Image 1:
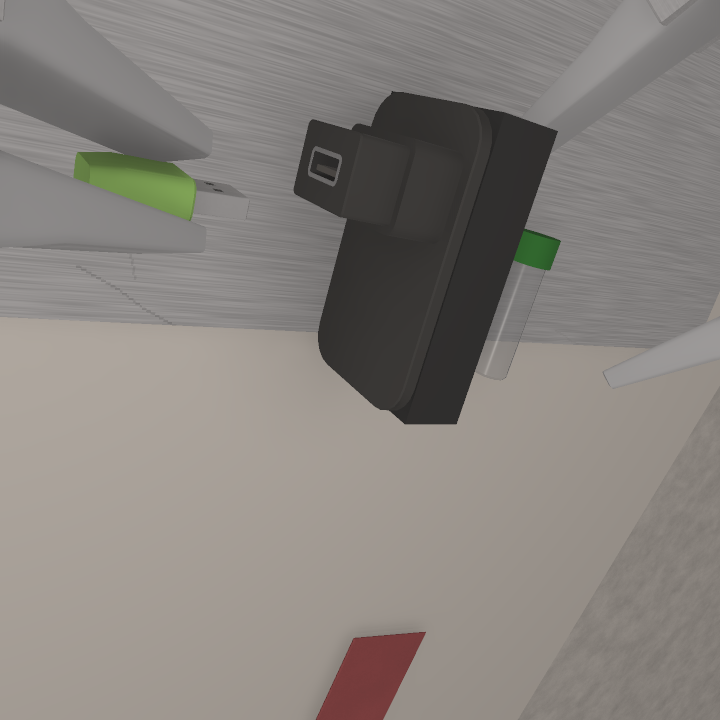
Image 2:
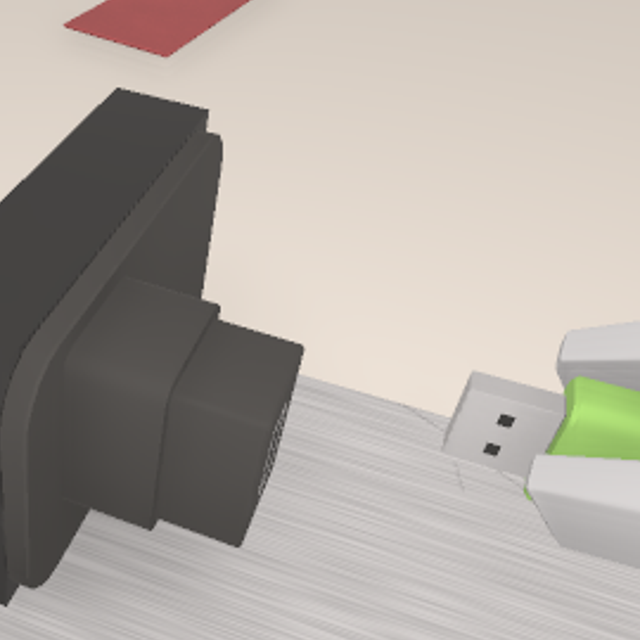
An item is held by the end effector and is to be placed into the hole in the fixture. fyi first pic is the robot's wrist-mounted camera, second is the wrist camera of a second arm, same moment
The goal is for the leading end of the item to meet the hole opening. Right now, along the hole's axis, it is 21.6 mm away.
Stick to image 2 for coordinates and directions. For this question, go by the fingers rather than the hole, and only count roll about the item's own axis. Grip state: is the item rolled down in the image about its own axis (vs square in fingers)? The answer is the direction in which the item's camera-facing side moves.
no

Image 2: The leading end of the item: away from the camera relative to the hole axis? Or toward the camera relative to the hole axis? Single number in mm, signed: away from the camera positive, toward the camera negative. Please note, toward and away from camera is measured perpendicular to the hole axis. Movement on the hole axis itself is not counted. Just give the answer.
2.9

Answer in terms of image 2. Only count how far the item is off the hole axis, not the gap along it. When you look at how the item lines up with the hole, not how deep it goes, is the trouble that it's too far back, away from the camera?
Yes

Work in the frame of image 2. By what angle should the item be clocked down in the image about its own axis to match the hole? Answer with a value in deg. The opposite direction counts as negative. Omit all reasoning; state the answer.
2
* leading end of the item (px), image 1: (238, 202)
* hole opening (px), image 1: (324, 165)
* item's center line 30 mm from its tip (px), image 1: (85, 178)
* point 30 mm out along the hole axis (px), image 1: (197, 135)
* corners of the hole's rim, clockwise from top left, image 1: (314, 150), (339, 159), (334, 182), (309, 171)
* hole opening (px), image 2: (272, 449)
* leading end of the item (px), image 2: (456, 412)
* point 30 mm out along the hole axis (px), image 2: (492, 523)
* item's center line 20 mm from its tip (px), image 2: (612, 456)
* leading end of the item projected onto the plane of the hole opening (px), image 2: (301, 364)
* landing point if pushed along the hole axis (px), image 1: (327, 219)

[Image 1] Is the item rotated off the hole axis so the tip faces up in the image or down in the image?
up

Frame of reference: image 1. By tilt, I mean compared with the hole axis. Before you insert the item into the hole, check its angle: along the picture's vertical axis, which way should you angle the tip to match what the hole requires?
Down

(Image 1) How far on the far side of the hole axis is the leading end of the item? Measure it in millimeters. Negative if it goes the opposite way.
-6.1

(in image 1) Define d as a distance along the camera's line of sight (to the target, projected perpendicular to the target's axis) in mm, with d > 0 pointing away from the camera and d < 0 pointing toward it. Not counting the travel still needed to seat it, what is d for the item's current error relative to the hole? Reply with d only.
-6.1
